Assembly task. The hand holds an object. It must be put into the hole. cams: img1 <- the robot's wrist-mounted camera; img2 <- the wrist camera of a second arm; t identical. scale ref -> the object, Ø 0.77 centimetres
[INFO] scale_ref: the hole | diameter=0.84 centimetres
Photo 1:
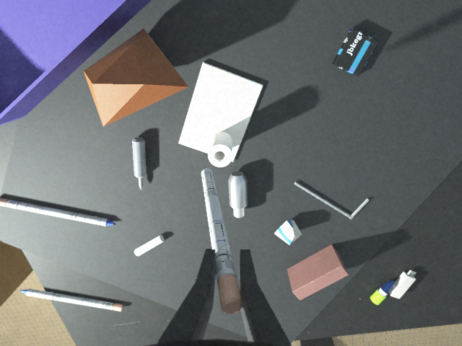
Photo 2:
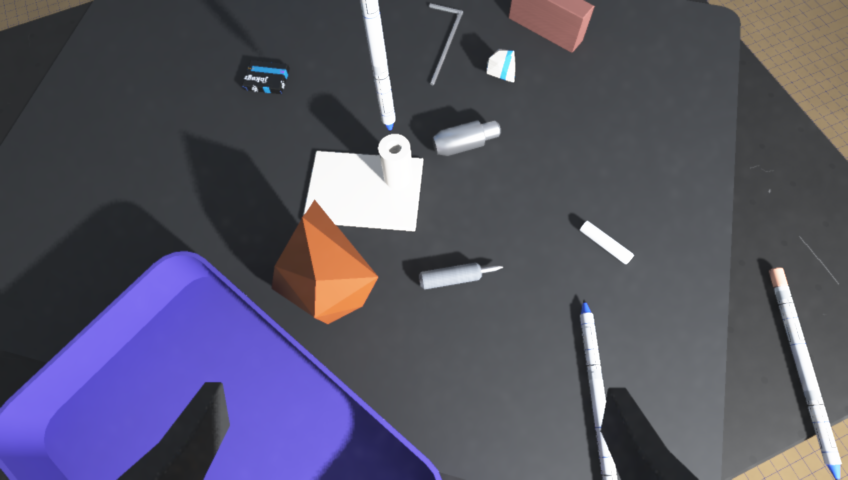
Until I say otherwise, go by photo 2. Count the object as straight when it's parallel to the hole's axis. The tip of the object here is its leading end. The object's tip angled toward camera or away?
toward

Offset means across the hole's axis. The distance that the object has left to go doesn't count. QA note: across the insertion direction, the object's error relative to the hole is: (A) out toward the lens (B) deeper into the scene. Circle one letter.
A
